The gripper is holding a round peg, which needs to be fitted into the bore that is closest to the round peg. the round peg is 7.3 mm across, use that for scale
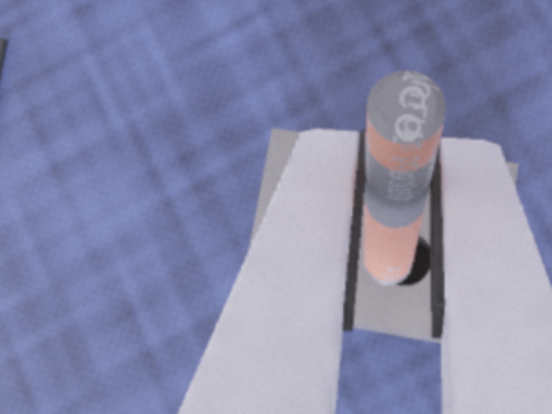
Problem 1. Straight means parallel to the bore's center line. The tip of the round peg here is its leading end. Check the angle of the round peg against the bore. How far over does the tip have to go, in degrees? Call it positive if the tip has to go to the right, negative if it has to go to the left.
+7°

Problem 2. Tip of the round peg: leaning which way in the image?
Left

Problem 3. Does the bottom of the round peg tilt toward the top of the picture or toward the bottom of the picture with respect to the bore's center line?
Down

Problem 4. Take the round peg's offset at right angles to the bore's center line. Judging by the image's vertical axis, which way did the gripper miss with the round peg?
Down

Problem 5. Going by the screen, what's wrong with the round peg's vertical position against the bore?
It's low

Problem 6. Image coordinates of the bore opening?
[404, 258]

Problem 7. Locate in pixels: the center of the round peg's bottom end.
[387, 262]

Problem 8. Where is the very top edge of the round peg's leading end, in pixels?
[387, 244]

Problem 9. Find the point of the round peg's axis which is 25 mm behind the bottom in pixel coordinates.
[392, 222]

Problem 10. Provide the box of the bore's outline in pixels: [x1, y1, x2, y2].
[376, 230, 432, 286]

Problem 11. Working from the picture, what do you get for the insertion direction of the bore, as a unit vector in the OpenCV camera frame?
[0.16, 0.28, 0.95]

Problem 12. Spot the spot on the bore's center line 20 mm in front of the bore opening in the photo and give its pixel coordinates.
[392, 242]

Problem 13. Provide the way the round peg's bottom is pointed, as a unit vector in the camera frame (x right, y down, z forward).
[0.04, 0.38, 0.92]

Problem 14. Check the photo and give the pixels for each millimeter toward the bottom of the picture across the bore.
6.6

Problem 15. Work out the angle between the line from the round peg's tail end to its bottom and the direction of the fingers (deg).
49°

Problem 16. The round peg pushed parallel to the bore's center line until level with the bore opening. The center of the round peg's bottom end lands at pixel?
[388, 262]

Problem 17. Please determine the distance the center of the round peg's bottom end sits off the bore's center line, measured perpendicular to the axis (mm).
2.6 mm
